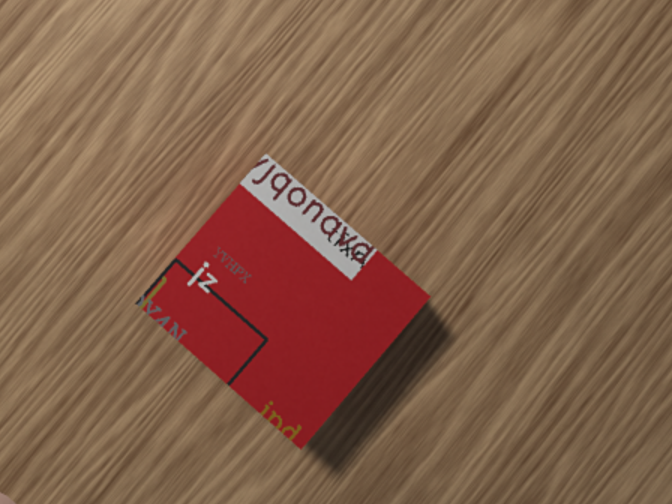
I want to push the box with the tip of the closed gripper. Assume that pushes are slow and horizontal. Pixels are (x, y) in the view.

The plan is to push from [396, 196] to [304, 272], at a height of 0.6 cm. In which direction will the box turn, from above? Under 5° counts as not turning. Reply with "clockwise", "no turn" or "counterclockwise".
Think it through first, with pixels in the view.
In the view, it goes mostly left.
The center of mass is at [285, 292].
The push's line passes through the center of mass.
Pushing left, through the center of mass, slides it with almost no turn.
Answer: no turn
